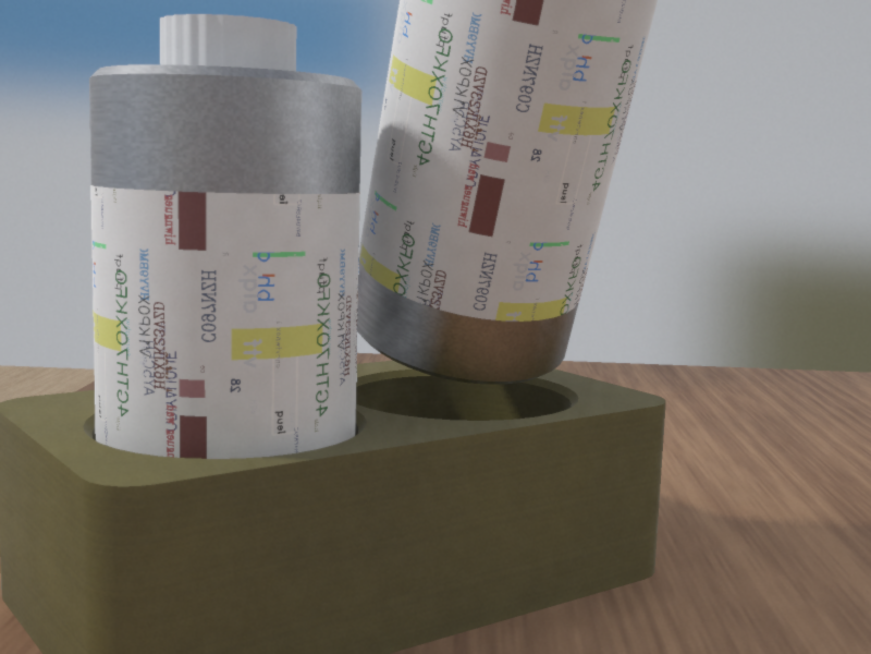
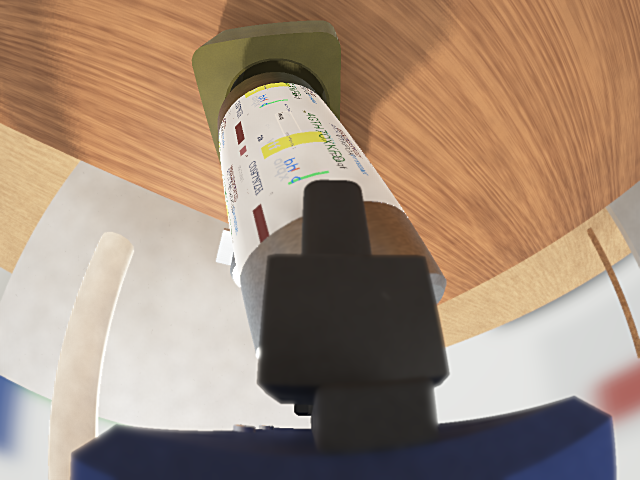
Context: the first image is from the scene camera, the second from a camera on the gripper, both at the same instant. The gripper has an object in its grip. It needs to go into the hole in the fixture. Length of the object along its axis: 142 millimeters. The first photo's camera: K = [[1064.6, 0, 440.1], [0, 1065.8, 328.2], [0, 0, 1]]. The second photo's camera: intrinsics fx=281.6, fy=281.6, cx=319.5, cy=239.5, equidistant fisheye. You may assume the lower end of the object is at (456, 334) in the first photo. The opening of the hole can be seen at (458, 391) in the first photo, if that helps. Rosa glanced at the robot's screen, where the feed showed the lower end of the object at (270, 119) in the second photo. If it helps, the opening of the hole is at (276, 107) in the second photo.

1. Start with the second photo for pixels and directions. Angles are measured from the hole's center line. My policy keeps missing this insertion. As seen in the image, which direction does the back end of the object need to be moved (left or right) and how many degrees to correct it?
Left, 17.4 degrees

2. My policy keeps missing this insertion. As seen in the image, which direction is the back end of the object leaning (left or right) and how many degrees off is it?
Right, 17.4 degrees
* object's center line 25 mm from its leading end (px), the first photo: (474, 252)
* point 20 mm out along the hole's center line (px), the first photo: (461, 322)
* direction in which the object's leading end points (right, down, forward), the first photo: [-0.18, 0.89, 0.41]
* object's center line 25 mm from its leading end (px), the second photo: (278, 141)
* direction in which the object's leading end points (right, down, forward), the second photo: [-0.32, -0.77, 0.55]
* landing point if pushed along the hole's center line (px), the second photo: (273, 107)
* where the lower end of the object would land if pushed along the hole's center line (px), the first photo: (455, 390)

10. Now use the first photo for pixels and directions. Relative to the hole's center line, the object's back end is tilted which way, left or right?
right

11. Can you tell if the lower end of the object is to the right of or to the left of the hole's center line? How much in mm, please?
1.1 mm left

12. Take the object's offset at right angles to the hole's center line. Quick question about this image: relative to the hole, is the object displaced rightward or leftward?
It's displaced leftward.
